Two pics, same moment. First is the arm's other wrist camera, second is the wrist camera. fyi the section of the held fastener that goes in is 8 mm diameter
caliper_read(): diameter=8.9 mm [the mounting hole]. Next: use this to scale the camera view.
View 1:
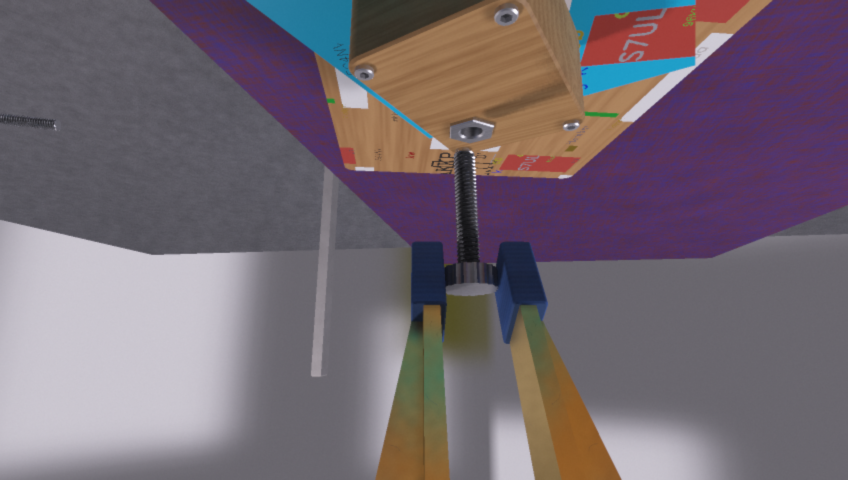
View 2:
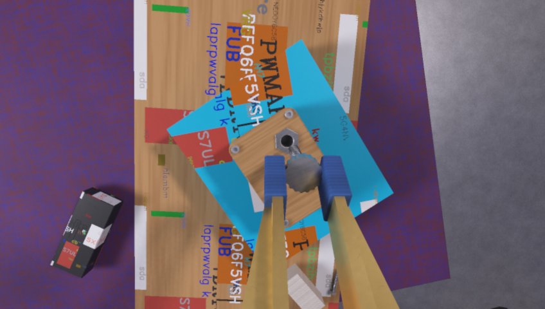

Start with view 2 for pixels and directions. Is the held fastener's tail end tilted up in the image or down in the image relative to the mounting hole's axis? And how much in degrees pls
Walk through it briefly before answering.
Tip at (293, 150)
50 mm back along its center line: (303, 174)
If it were straight, that would be at (304, 161)
The difference has a component of 12.3 px down in the image
At about 1.97 px/mm, that's 12.3 / 1.97 = 6.2 mm
Its tail end leans asin(6.2 / 50) = 7° that way, so its tip points up in the image
Final answer: 7° down
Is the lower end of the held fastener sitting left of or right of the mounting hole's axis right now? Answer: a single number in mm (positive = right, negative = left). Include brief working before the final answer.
Tip at (293, 150), mounting hole at (287, 141)
Gap along the axis ≈ 11.5 mm
Pushed straight in, it lands at (291, 148)
Its miss has a component of 4.9 px right
Scale that way ≈ 1.38 px/mm
Offset = 4.9 / 1.38 = 3.6 mm
Final answer: 3.6
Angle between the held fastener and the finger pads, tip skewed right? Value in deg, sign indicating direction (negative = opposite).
0
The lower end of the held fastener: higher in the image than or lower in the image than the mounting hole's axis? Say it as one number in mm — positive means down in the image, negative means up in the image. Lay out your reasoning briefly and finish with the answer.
Tip at (293, 150), mounting hole at (287, 141)
Gap along the axis ≈ 11.5 mm
Pushed straight in, it lands at (291, 148)
Its miss has a component of 7.1 px down in the image
Scale that way ≈ 1.38 px/mm
Offset = 7.1 / 1.38 = 5.1 mm
Final answer: 5.1
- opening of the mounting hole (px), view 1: (471, 133)
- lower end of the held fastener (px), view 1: (464, 154)
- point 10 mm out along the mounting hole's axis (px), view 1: (471, 156)
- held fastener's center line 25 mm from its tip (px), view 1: (466, 216)
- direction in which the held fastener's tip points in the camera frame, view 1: [0.00, -0.94, 0.34]
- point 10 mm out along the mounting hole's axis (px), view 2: (288, 142)
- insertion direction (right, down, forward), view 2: [-0.03, -0.13, 0.99]
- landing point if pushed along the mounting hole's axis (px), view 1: (463, 126)
